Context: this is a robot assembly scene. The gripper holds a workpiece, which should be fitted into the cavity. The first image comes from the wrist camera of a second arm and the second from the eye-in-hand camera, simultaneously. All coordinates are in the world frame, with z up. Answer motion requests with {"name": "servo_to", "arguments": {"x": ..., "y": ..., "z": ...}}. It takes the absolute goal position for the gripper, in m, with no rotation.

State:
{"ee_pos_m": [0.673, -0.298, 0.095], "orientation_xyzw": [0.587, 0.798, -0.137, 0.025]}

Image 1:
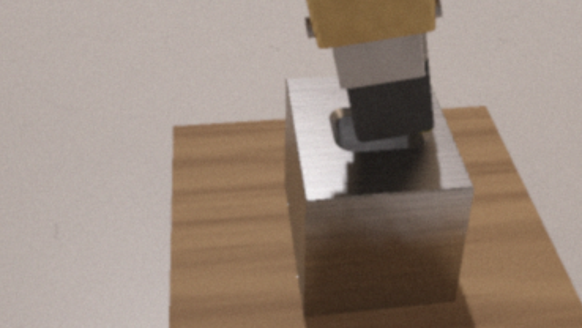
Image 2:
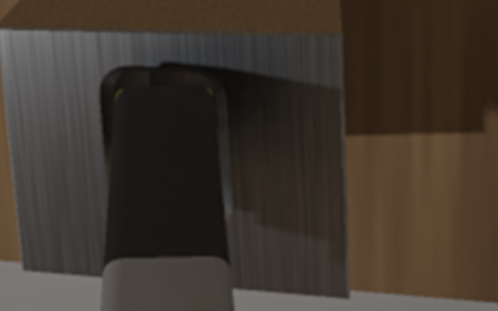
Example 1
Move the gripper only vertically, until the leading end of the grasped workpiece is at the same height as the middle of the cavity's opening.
{"name": "servo_to", "arguments": {"x": 0.673, "y": -0.298, "z": 0.092}}

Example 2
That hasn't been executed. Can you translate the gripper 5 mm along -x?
{"name": "servo_to", "arguments": {"x": 0.668, "y": -0.298, "z": 0.095}}
